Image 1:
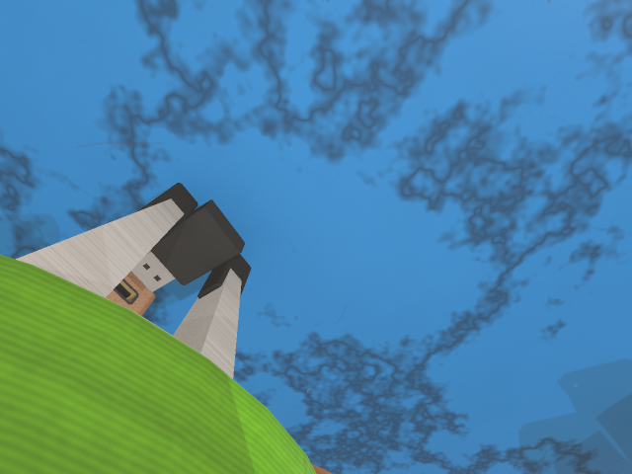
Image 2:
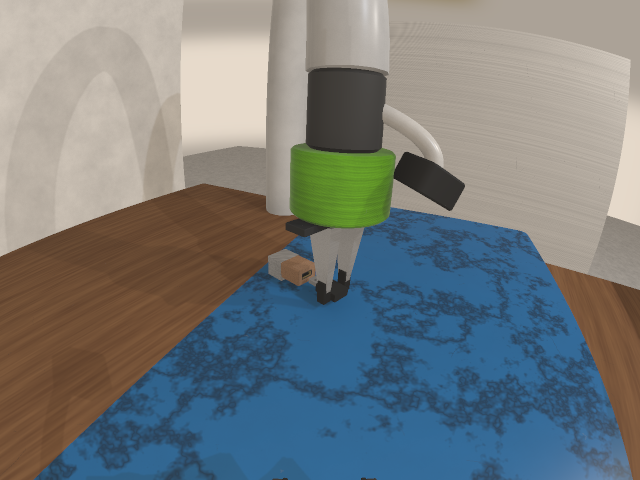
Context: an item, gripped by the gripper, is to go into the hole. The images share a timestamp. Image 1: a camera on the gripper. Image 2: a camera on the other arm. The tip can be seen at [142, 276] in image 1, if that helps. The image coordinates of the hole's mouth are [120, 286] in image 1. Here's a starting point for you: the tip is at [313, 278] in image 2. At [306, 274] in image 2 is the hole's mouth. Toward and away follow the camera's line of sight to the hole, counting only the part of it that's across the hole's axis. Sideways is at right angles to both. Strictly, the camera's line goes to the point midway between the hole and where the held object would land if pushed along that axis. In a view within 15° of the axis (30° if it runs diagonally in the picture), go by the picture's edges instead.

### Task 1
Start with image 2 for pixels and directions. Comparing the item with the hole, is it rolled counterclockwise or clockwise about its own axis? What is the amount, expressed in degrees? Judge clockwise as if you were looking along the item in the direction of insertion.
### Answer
0°
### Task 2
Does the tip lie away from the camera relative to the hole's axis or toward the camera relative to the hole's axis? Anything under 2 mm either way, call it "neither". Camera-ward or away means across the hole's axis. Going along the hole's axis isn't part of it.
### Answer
neither
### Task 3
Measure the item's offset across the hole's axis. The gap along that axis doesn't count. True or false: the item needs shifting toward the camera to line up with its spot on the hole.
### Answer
False
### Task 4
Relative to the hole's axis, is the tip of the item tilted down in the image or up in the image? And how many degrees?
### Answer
3° up
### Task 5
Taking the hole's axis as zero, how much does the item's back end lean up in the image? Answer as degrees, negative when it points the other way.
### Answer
-3
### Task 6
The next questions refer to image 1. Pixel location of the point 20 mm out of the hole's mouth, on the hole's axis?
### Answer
[162, 259]
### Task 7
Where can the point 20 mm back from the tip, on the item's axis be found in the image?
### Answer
[187, 249]
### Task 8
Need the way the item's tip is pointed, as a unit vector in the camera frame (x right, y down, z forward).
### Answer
[-0.86, 0.48, 0.20]
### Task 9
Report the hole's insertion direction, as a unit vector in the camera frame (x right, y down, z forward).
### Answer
[-0.84, 0.48, 0.25]
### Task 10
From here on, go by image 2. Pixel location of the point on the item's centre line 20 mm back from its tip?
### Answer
[328, 287]
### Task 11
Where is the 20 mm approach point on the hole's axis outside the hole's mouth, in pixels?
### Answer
[322, 282]
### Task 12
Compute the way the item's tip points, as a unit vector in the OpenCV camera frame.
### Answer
[-0.72, -0.35, 0.60]
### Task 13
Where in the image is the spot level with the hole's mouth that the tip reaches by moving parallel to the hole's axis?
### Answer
[306, 275]
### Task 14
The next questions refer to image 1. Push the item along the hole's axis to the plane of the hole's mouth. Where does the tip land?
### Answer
[123, 288]
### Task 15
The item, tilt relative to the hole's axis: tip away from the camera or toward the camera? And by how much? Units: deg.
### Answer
3° toward
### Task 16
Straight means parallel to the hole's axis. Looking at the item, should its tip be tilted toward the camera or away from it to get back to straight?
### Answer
away
